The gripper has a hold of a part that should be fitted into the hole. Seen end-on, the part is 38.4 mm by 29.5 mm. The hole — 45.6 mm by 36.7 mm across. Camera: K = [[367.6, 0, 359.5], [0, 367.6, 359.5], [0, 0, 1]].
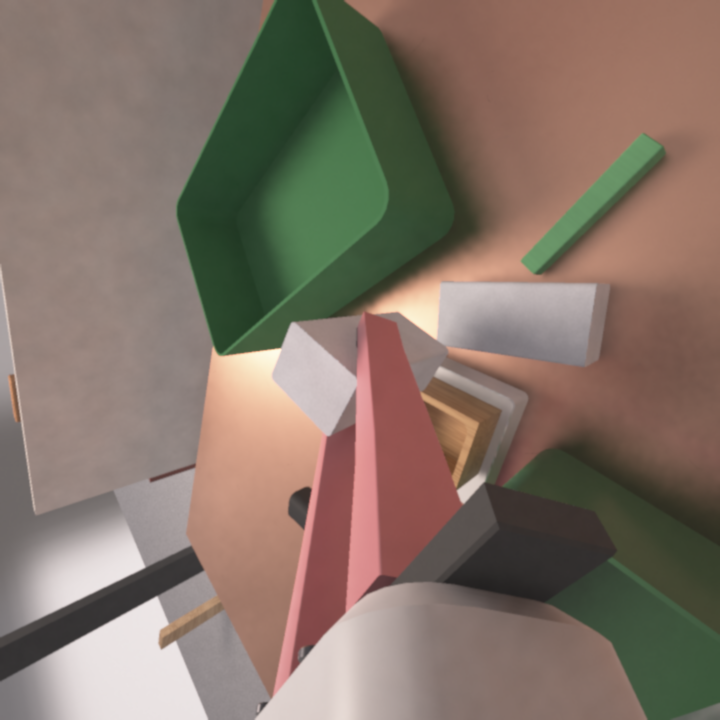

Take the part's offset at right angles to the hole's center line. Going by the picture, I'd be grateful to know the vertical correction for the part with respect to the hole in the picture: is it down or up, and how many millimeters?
Down, 47 mm
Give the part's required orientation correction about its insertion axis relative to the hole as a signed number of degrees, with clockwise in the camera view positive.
-16°
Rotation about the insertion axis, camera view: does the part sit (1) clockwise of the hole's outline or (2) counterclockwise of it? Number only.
1
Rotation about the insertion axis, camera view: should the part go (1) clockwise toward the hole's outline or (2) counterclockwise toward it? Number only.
2
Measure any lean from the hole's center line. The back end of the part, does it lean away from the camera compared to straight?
No
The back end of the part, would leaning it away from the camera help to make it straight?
Yes
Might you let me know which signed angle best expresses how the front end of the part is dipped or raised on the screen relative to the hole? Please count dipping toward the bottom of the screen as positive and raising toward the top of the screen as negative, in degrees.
-4°
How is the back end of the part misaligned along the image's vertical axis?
Tilted down
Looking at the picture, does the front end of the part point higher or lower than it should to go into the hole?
higher
